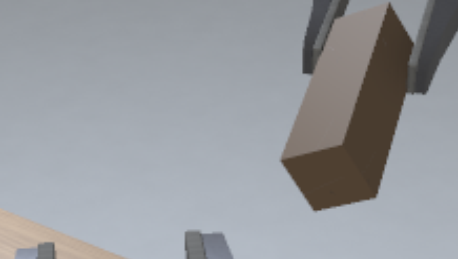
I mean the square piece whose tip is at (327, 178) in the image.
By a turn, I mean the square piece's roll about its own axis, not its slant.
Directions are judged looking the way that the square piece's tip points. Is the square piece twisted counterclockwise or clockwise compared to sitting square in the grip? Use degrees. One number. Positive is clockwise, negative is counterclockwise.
31

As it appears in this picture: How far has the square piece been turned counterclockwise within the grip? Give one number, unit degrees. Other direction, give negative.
31

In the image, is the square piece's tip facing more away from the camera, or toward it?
toward

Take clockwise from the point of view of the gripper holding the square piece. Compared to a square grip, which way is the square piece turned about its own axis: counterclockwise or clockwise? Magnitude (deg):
clockwise, 31°
